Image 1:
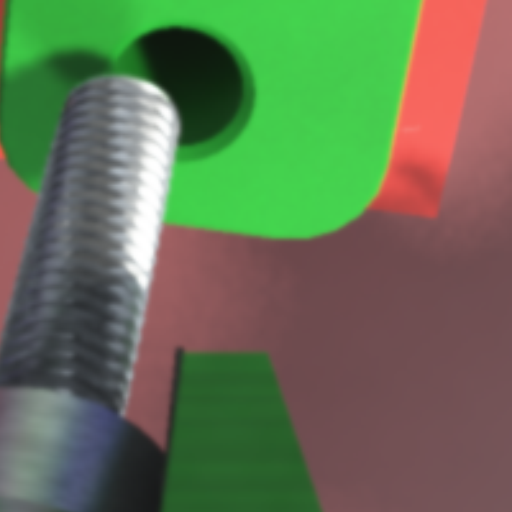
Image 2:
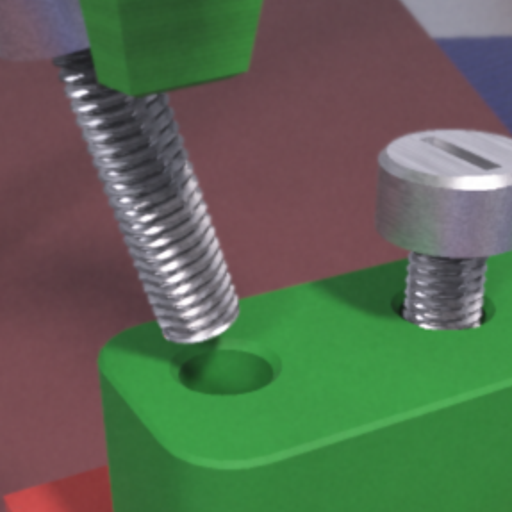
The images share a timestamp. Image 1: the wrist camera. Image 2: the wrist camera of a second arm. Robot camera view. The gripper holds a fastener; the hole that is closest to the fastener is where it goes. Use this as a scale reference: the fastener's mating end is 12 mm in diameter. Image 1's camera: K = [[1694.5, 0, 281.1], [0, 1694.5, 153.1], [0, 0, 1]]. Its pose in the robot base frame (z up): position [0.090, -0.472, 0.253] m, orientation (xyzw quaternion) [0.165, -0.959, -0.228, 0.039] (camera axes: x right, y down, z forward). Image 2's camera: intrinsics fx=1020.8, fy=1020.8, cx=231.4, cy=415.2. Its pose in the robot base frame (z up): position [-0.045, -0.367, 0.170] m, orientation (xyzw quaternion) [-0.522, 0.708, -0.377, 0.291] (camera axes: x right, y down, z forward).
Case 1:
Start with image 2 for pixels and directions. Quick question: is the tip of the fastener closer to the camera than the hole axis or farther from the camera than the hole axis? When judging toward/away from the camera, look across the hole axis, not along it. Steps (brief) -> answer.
Image 2: tip at [201, 320], hole at [225, 365]
Image 1: tip at [121, 116], hole at [176, 92]
Let g be the gap along the axis, d the offset away from image 2's camera, and s the offset to the right in image 2
s ≈ -3.2 mm
In image 2 it looks 6.4 mm out along the axis: 0.86 g + 0.5 d + 0.01 s = 6.4
In image 1 it looks -5.1 mm across the axis (right is positive): -0.9 d + 0.44 s = -5.1
Solving: g = 5.1 mm, d = 4.1 mm
So: farther
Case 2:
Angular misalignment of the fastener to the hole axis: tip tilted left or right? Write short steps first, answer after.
Tip at [201, 320]
30 mm back along its center line: [129, 127]
If it were straight, that would be at [193, 110]
The difference has a component of 64.2 px left
At about 7.97 px/mm, that's 64.2 / 7.97 = 8.1 mm
Its back end leans asin(8.1 / 30) = 16° that way, so its tip points right
So: right
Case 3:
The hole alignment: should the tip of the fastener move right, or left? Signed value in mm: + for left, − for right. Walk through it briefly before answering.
Tip at [201, 320], hole at [225, 365]
Gap along the axis ≈ 5.1 mm
Pushed straight in, it lands at [202, 351]
Its miss has a component of 22.3 px left
Scale that way ≈ 6.97 px/mm
Offset = 22.3 / 6.97 = 3.2 mm
So: -3.2
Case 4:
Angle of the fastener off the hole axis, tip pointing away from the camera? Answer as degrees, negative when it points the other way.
5
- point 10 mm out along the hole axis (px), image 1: [170, 135]
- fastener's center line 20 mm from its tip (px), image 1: [88, 262]
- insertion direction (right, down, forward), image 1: [0.00, -0.45, 0.89]
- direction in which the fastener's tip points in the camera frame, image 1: [0.08, -0.67, 0.73]
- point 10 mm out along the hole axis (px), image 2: [224, 302]
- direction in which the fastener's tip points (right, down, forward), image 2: [0.28, 0.75, 0.60]
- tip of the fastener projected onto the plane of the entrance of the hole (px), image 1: [125, 95]
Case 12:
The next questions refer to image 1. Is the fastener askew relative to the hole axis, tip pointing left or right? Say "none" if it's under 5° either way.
none
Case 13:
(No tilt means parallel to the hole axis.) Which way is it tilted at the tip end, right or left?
right
